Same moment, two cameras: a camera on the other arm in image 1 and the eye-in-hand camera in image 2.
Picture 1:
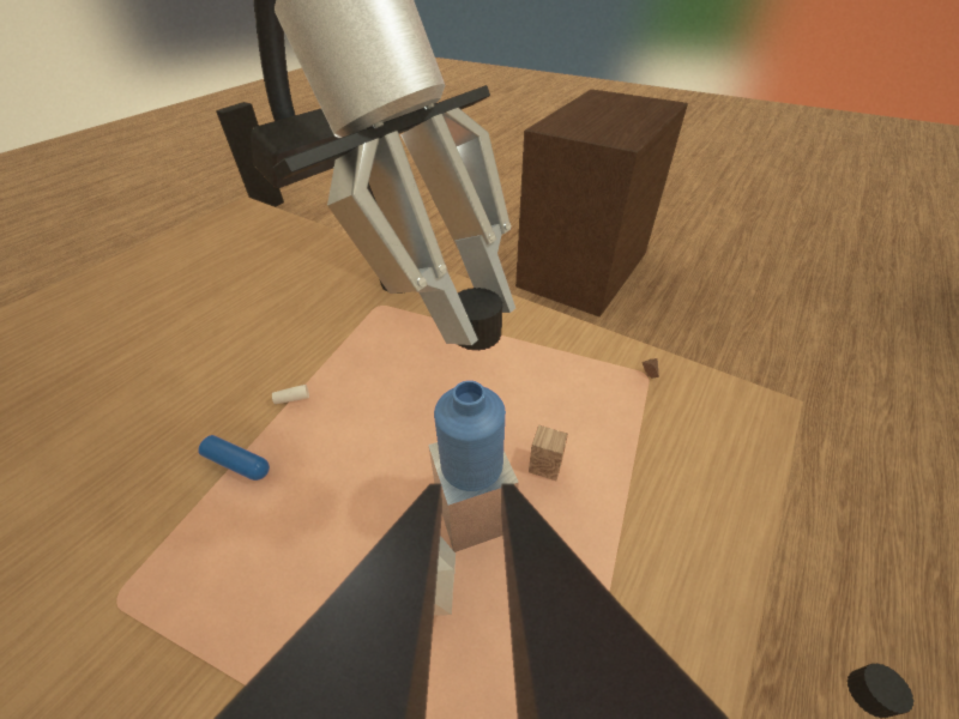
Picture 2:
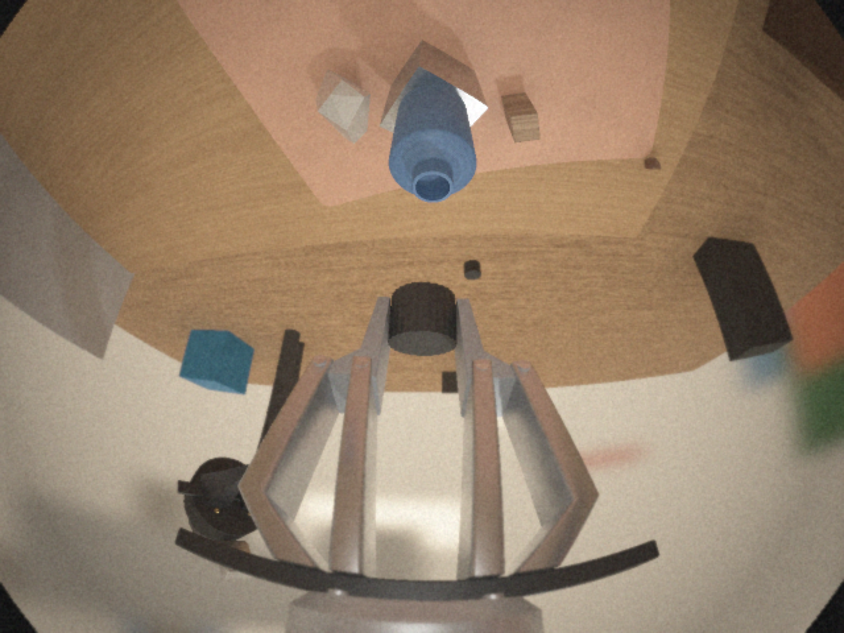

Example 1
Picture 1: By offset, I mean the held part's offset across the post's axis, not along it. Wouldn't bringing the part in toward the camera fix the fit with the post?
No
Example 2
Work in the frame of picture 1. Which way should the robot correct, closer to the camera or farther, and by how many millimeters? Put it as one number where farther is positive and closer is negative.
+10.7 mm
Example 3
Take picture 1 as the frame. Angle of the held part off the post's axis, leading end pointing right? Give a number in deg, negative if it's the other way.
0.0
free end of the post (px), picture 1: [468, 392]
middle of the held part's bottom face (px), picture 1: [476, 333]
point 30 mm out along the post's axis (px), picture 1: [467, 363]
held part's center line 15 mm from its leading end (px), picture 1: [476, 314]
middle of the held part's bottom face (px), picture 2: [423, 298]
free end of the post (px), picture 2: [432, 188]
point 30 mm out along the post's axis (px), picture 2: [432, 225]
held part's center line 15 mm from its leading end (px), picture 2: [422, 327]
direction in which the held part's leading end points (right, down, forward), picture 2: [0.02, -0.88, 0.47]
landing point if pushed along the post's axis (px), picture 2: [425, 202]
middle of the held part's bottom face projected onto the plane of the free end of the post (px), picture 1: [478, 403]
